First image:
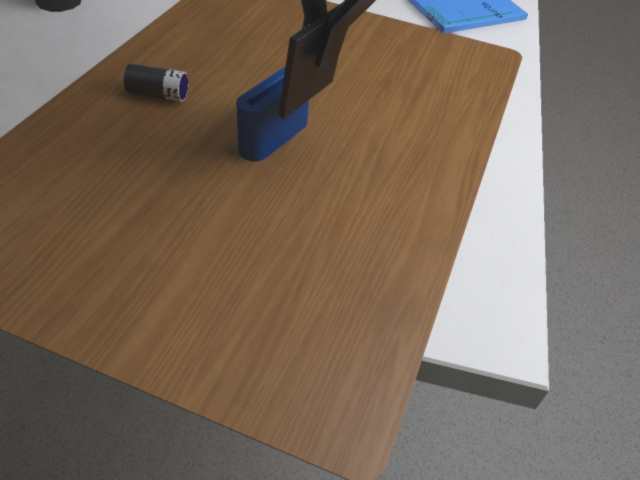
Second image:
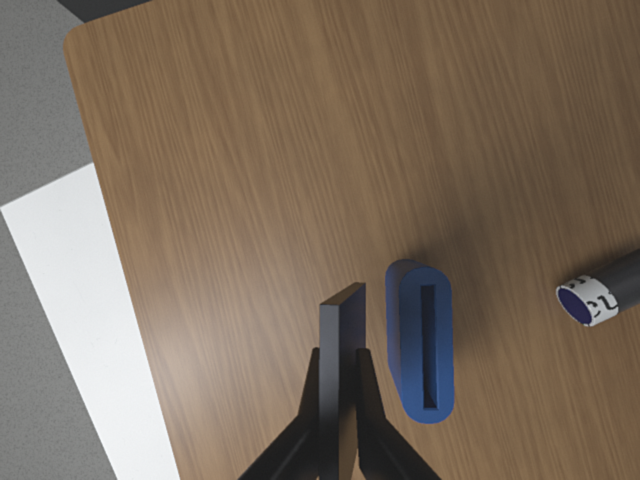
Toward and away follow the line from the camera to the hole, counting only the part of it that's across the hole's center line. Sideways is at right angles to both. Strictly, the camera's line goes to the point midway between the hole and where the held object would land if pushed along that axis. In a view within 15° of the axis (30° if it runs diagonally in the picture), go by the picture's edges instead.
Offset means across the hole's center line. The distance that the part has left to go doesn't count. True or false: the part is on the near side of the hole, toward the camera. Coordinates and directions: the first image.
True
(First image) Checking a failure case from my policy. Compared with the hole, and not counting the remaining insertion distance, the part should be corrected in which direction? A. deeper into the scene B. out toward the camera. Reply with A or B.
A
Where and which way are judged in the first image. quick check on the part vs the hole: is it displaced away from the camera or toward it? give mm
toward the camera, 23.2 mm
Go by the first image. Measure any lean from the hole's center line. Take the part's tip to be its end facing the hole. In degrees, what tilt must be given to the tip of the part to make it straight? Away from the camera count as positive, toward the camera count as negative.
-9°
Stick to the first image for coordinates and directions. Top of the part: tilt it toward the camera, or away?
Away
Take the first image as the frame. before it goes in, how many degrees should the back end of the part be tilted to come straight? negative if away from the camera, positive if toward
-9°
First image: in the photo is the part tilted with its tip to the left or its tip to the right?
left
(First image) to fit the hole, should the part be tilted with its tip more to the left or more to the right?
right
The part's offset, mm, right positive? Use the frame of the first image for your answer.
25.5 mm
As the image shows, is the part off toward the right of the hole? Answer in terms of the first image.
Yes
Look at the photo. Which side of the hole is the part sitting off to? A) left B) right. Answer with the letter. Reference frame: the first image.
B
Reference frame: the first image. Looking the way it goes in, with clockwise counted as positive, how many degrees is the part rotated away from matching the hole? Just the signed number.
+2
